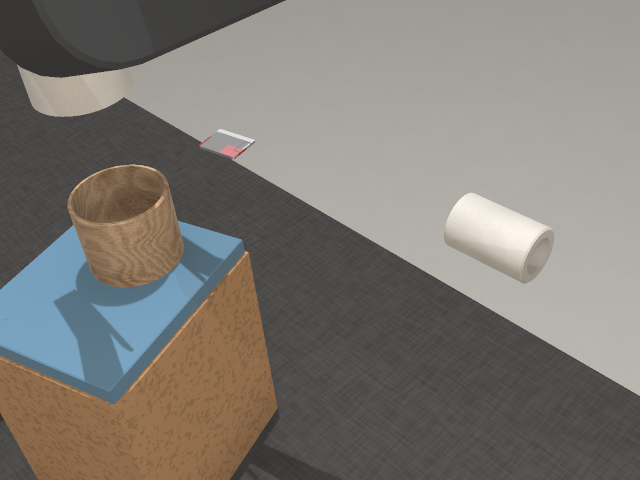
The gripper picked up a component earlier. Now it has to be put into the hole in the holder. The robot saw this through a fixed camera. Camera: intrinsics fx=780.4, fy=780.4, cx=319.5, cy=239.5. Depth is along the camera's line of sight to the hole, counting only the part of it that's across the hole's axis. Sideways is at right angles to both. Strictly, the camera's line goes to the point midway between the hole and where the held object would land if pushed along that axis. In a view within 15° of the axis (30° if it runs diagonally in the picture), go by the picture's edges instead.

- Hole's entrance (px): [117, 193]
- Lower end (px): [82, 89]
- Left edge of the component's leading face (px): [30, 102]
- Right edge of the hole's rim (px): [163, 180]
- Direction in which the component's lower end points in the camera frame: [0.08, 0.76, 0.65]
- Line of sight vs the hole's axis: 55.7 degrees
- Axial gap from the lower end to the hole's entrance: 43 mm
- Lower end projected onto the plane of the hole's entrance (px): [115, 194]
